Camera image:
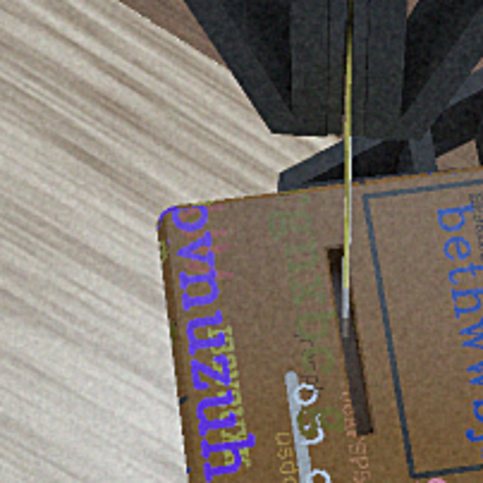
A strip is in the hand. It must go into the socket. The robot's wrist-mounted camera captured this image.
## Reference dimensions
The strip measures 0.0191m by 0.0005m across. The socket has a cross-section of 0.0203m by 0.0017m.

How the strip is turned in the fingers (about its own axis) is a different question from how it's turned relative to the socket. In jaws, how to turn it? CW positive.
+2°

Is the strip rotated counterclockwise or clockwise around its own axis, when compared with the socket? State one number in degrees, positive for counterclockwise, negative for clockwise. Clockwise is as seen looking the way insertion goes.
-9

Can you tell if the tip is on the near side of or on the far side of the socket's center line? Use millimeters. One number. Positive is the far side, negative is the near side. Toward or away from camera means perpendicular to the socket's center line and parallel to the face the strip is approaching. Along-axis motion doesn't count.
3.1

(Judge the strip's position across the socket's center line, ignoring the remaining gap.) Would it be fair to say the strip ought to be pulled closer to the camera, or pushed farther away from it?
pulled

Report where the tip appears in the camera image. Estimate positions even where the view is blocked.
(347, 239)

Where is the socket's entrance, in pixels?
(349, 338)

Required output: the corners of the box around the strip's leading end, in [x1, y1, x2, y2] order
[342, 150, 351, 333]

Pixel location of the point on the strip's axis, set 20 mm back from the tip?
(348, 121)

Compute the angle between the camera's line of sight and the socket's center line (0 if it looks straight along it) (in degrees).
24

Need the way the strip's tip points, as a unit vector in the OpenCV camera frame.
[-0.01, 0.31, 0.95]

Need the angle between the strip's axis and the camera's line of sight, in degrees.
27

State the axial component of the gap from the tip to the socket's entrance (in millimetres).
15.2

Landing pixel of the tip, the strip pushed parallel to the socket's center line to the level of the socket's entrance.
(346, 310)
